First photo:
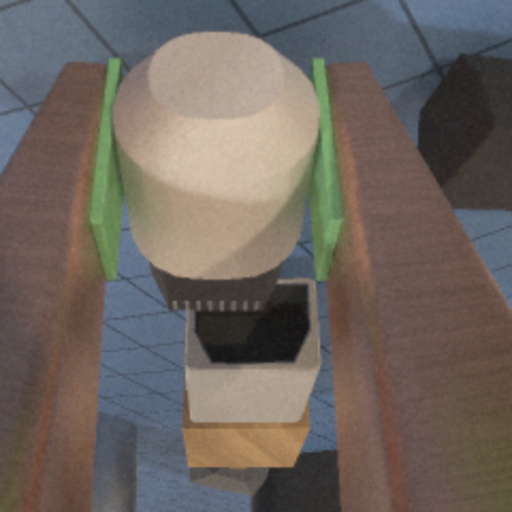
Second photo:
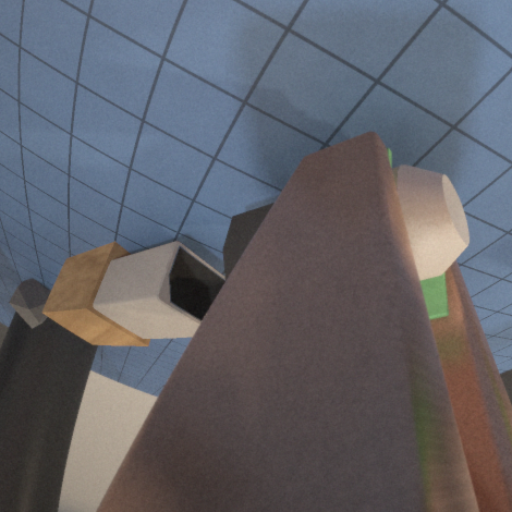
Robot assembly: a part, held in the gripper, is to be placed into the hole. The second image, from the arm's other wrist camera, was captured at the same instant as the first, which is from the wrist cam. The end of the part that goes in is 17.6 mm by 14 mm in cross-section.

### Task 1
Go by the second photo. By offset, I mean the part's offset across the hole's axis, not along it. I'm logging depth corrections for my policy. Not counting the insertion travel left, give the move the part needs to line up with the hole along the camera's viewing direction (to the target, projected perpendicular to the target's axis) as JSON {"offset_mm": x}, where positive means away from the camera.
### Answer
{"offset_mm": 5}

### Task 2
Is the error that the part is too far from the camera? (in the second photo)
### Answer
No

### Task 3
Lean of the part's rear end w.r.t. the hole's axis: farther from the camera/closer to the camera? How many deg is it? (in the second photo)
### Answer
closer, 1°

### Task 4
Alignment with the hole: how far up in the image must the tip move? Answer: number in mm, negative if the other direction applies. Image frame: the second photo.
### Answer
-3

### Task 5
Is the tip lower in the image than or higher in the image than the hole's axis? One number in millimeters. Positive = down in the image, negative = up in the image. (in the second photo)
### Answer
-3
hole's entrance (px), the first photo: [252, 323]
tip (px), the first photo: [216, 267]
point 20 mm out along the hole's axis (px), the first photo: [257, 274]
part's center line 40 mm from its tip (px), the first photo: [216, 101]
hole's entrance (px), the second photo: [197, 289]
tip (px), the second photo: [251, 265]
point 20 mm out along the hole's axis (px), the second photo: [253, 277]
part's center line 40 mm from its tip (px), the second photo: [431, 218]
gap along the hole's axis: 25 mm
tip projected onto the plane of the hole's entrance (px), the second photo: [179, 281]
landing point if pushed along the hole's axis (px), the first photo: [216, 329]

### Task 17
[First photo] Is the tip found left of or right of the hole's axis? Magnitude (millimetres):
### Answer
left, 6 mm

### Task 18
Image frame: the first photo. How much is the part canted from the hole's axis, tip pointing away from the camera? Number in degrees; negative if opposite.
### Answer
1
